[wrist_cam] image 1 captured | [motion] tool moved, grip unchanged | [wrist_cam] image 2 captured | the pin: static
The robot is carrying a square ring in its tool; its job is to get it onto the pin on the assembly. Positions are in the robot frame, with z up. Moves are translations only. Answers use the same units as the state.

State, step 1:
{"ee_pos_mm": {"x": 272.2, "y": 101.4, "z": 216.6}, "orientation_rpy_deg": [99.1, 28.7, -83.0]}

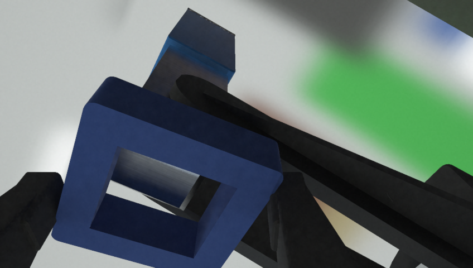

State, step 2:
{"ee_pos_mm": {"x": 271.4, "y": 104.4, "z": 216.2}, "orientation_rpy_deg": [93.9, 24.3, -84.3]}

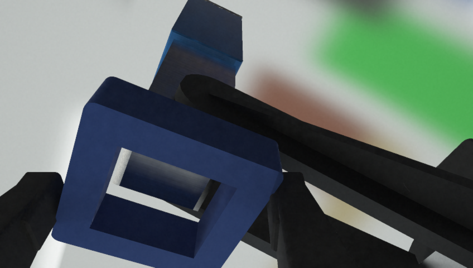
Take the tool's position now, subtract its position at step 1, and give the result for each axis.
{"x": -0.8, "y": 3.0, "z": -0.4}
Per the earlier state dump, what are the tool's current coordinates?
{"x": 271.4, "y": 104.4, "z": 216.2}
